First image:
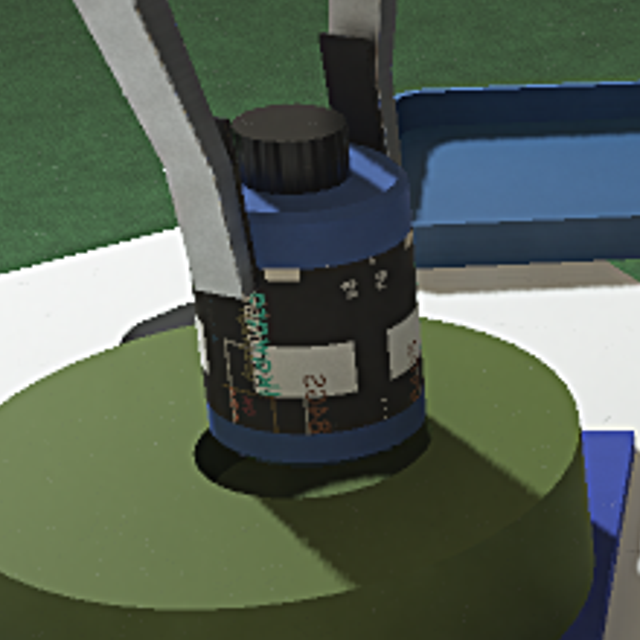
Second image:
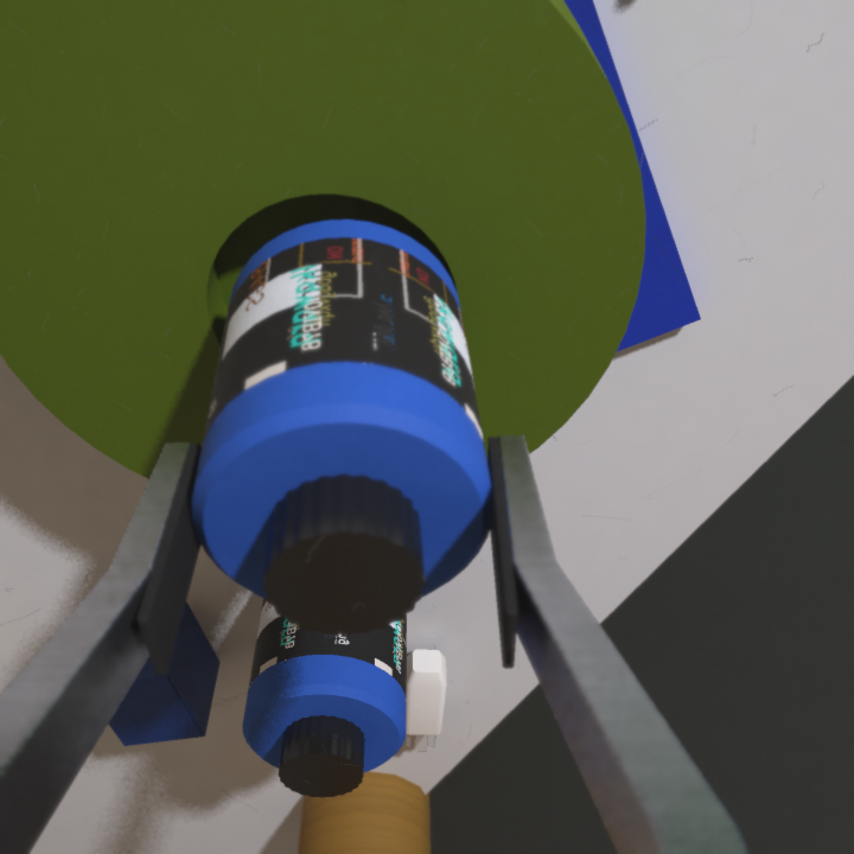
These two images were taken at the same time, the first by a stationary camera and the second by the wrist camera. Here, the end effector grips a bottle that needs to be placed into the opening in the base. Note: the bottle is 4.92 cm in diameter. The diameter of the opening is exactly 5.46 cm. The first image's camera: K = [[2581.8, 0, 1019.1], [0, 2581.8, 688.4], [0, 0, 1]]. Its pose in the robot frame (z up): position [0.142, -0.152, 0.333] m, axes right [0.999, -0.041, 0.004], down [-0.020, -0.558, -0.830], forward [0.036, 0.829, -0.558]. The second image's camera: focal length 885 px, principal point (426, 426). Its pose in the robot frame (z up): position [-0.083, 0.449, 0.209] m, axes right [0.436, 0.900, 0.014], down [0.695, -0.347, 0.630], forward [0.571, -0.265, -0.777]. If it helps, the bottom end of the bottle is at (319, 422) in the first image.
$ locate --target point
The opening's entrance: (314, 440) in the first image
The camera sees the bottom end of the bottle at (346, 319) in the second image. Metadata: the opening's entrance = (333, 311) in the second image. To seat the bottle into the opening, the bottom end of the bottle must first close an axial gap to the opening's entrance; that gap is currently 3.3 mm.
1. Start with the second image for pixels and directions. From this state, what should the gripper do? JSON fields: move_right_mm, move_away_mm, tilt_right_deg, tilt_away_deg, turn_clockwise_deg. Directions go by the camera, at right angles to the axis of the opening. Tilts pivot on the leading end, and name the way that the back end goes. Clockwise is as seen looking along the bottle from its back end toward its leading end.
{"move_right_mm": -2.8, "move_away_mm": 0.6, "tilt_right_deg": -3, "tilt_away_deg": -1, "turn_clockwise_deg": 0}
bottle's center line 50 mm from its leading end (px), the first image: (298, 221)
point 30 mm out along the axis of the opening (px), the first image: (294, 324)
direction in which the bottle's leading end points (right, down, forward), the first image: [-0.05, 0.85, 0.53]
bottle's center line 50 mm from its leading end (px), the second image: (345, 481)
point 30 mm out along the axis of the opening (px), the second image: (323, 394)
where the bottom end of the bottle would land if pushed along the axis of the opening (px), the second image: (346, 311)
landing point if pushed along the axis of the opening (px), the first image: (321, 435)
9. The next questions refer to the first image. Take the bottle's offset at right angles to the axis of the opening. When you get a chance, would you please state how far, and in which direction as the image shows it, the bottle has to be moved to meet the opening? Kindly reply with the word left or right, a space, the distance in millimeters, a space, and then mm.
left 2 mm
